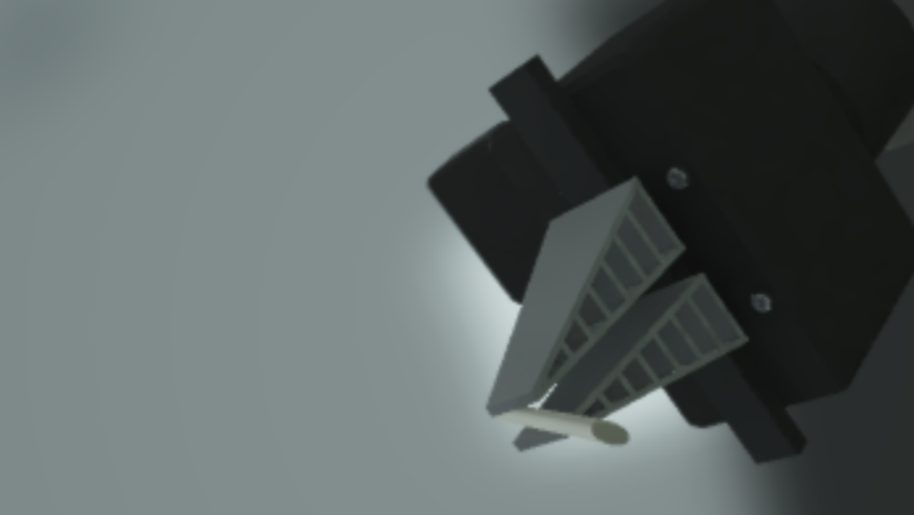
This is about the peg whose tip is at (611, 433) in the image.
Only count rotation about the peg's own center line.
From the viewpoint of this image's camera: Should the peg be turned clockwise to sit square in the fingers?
yes

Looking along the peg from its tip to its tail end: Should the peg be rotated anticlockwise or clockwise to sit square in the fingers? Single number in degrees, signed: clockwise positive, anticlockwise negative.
+32.0

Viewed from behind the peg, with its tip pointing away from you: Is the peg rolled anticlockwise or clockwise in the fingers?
clockwise

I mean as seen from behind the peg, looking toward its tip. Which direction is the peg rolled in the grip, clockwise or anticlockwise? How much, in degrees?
clockwise, 32.0 deg
